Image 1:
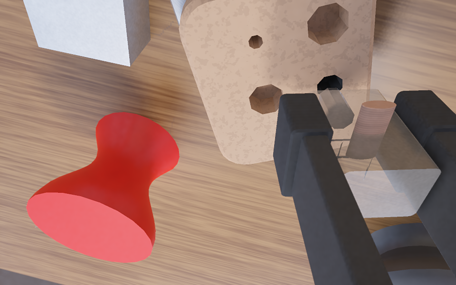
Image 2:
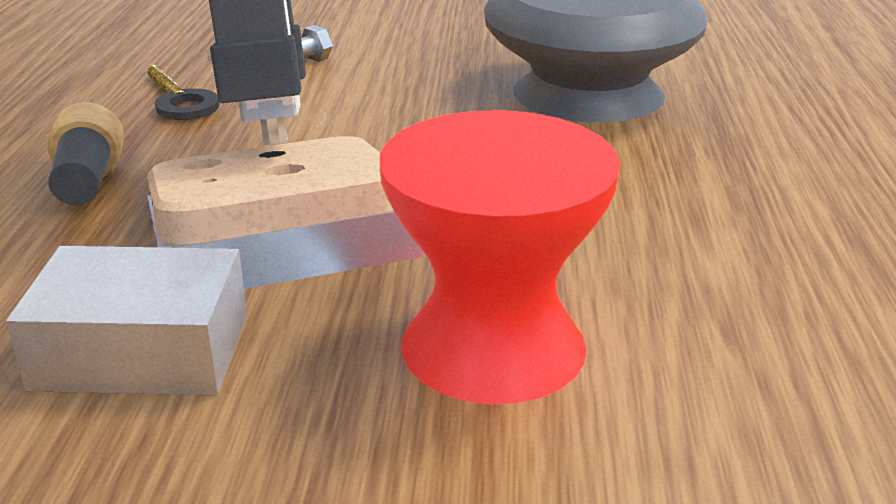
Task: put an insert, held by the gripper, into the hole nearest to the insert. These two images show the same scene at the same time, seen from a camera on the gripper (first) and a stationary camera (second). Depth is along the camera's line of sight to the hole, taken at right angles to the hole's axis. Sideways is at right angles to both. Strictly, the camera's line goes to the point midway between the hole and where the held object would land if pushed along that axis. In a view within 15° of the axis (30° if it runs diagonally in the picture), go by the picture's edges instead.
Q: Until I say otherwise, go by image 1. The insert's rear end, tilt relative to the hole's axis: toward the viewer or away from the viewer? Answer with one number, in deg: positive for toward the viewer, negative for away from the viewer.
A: 0
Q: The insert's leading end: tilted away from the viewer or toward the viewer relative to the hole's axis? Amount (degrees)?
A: 0°
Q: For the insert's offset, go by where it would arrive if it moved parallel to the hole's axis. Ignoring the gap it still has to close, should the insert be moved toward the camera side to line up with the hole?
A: Yes
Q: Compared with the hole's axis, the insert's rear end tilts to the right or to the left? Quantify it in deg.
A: 1° right
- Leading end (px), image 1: [329, 96]
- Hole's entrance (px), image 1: [329, 86]
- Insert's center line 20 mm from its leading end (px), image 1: [350, 136]
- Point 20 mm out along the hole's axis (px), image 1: [348, 124]
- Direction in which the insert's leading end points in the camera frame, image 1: [-0.04, -0.65, 0.76]
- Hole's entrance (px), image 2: [272, 154]
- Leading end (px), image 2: [276, 142]
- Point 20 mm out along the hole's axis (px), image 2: [263, 87]
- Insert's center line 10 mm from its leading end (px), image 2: [271, 109]
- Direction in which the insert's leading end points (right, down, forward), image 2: [0.09, 0.94, 0.32]
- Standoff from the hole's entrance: 3.6 mm
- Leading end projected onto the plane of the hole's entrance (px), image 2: [277, 154]
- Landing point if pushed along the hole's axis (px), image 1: [326, 90]
